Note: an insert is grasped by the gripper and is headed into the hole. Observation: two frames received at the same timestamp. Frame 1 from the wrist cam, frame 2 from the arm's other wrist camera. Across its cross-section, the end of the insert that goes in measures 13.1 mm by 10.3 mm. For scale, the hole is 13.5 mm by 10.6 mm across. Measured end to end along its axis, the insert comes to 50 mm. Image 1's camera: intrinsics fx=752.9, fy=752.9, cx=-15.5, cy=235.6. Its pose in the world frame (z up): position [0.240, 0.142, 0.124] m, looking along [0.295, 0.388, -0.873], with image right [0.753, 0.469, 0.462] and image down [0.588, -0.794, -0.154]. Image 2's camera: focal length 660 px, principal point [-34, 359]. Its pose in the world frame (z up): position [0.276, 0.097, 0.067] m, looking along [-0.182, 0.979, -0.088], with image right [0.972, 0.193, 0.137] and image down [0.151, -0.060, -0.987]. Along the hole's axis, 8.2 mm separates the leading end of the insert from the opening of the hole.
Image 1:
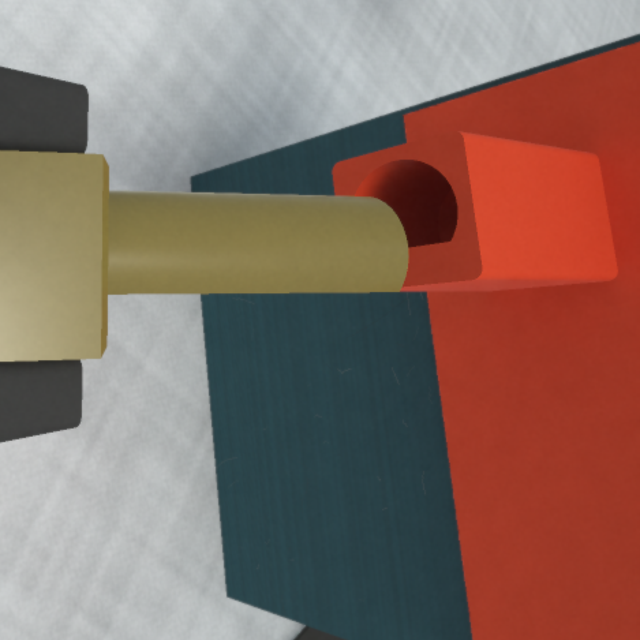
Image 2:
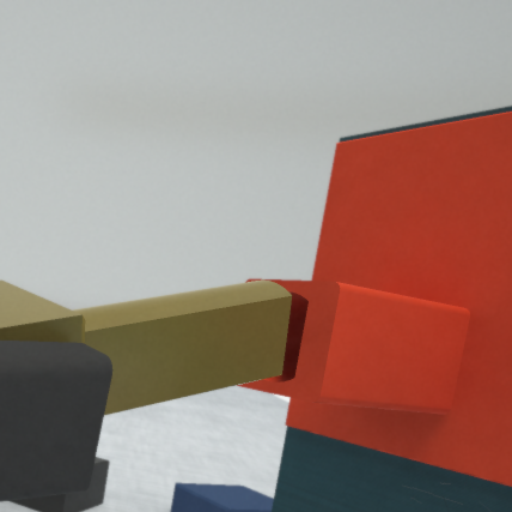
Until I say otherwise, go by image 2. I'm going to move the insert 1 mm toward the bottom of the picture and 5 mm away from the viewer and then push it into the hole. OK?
No. Swing the insert's tail end 15 degrees toward the top of the picture, pivoting on its tip. Roll it 9 degrees anticlockwise, as seen from its tail end. Then make that move, and guide it straight in.
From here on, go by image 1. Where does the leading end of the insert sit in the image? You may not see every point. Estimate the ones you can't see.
[367, 255]
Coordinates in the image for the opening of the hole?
[400, 215]
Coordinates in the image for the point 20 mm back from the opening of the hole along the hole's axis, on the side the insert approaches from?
[282, 207]
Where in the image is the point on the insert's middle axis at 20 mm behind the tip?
[204, 254]
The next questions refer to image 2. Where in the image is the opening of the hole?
[279, 336]
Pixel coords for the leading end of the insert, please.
[267, 328]
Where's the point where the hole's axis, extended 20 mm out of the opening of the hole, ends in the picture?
[173, 321]
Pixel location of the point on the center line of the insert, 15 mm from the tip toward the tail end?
[177, 345]
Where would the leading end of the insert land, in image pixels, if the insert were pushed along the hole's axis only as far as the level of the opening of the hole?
[309, 334]
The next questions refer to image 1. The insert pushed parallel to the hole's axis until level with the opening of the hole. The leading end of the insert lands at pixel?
[412, 256]
